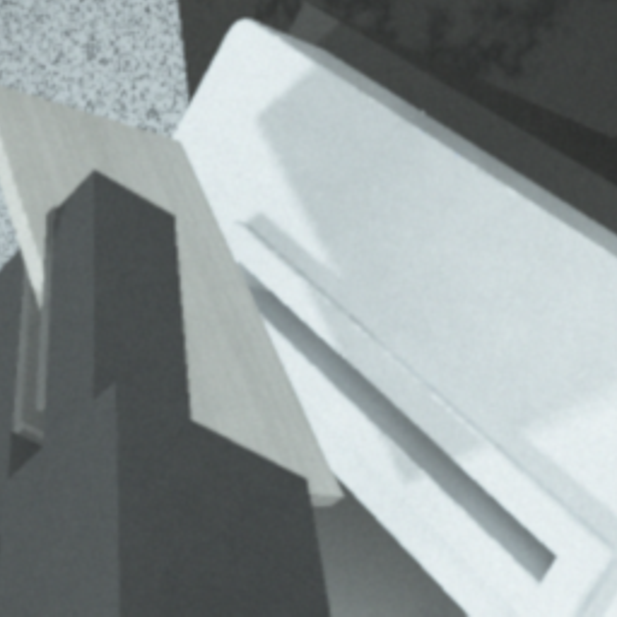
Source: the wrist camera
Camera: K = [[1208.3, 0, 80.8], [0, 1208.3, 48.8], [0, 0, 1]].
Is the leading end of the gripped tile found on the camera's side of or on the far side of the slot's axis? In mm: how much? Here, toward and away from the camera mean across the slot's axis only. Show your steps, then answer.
Leading end at [248, 303], slot at [365, 397]
Gap along the axis ≈ 5.5 mm
Pushed straight in, it lands at [271, 308]
Its miss has a component of 104.8 px away from the camera
Scale that way ≈ 5.24 px/mm
Offset = 104.8 / 5.24 = 20.0 mm
=> 20.0 mm to the far side

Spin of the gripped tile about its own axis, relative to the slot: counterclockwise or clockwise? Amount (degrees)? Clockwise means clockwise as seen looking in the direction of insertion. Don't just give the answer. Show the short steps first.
Across its leading end, its midline runs from [177, 146] to [337, 500]
Matched to the slot, that would run from [139, 198] to [390, 440]
So it's rolled about 21° clockwise
=> 21 degrees clockwise

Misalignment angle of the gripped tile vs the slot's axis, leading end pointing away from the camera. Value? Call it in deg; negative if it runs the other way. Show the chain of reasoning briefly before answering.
If it were straight, the gripped tile would be seen about 43° from end-on
It's seen about 43° from end-on
Its rear end leans 43 - 43 = 0°
=> 0

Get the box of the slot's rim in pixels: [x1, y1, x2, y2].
[225, 259, 556, 584]

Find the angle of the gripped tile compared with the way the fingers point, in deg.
69

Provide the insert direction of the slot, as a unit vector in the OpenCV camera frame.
[0.76, 0.26, 0.60]

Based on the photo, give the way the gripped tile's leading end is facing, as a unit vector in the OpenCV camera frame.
[0.76, 0.26, 0.60]

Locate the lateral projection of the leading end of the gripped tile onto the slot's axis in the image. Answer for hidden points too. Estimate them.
[341, 394]
